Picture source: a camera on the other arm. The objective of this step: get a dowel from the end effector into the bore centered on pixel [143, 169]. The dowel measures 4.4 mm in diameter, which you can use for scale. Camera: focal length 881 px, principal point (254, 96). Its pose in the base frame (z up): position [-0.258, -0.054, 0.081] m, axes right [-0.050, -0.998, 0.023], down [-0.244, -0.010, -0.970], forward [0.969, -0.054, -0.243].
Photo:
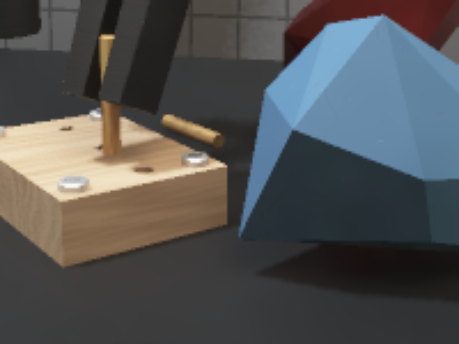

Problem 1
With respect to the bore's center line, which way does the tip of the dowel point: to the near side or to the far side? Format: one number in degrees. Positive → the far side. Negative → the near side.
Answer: 0
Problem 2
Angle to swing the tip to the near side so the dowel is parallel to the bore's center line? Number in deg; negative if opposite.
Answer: 0
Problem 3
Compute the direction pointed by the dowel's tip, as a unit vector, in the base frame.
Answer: [0.00, 0.00, -1.00]
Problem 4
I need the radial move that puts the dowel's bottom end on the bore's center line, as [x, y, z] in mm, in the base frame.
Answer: [-5.5, -7.8, 0.0]
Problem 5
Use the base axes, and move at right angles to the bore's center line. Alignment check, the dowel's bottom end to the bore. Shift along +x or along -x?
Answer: -x
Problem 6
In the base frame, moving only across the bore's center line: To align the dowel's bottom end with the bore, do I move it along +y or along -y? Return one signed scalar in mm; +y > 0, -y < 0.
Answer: -7.8
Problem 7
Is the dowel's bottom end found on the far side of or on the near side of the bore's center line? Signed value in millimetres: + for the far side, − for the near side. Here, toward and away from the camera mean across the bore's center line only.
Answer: 6.2
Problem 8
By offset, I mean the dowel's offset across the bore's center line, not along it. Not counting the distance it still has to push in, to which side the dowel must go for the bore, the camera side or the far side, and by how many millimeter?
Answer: To the camera side, 6.2 mm.
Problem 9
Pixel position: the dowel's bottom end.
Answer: (111, 152)
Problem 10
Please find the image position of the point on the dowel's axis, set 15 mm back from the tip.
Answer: (110, 90)
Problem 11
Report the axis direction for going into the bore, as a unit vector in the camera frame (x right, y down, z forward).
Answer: [-0.02, 0.97, 0.24]
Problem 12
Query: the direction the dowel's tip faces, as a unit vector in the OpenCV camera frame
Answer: [-0.02, 0.97, 0.24]
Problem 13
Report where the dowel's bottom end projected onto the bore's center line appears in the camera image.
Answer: (143, 159)
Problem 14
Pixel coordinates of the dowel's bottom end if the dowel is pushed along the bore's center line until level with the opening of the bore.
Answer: (112, 161)
